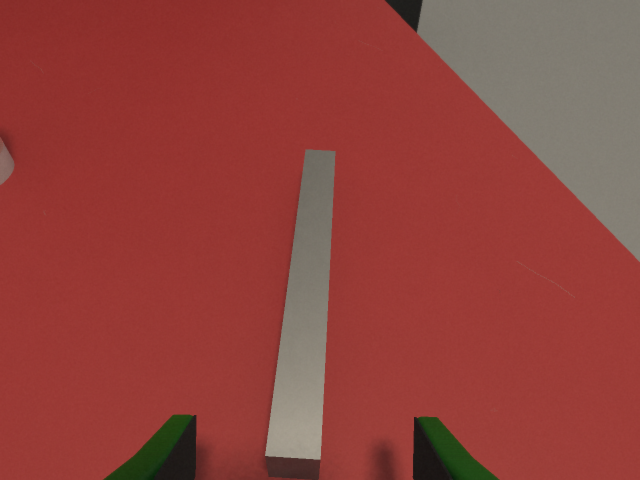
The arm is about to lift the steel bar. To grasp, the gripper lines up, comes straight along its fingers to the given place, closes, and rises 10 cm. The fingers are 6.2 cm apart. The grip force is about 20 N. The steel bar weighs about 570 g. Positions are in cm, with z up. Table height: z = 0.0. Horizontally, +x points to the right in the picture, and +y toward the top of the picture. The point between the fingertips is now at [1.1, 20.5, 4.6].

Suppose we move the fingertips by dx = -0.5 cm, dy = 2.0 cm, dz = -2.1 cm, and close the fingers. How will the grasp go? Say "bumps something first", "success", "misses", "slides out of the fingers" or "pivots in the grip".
pivots in the grip

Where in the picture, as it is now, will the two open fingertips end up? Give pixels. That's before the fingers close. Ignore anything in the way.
[202, 406] and [379, 407]

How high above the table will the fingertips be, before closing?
2.5 cm

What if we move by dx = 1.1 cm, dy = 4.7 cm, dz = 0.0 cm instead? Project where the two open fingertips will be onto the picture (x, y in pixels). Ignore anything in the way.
[253, 310] and [425, 312]

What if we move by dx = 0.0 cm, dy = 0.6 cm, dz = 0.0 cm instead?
[200, 423] and [410, 425]
